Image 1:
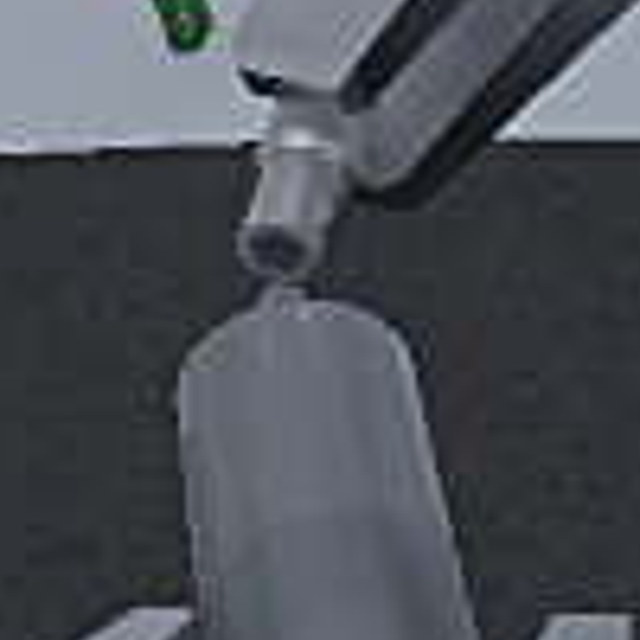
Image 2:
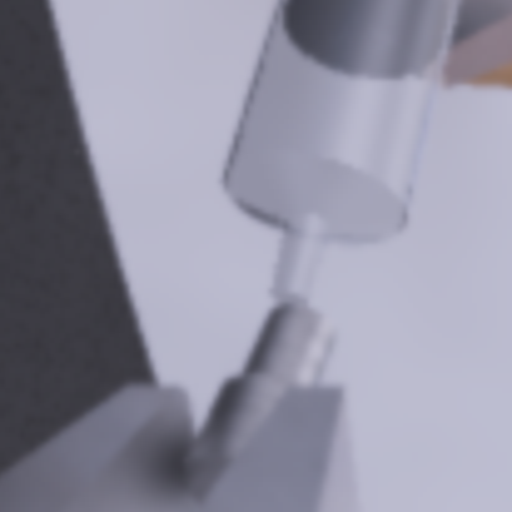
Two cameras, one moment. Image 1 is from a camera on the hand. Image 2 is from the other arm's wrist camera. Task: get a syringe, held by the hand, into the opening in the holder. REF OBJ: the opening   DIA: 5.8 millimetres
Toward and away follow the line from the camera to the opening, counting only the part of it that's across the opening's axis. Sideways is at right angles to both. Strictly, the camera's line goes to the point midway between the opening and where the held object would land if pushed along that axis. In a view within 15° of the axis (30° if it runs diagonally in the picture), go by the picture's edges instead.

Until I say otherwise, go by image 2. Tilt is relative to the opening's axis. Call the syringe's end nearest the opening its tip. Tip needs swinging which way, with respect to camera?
Toward the camera.
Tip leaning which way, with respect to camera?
Away from the camera.
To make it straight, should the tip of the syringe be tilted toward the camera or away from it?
The tip should be tilted 18° toward the camera.
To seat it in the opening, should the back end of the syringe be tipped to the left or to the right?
right
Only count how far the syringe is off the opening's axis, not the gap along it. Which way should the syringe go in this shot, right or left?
It should go right.
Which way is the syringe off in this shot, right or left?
It's off to the left.
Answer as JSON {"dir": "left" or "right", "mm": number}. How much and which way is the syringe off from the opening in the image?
{"dir": "left", "mm": 3}
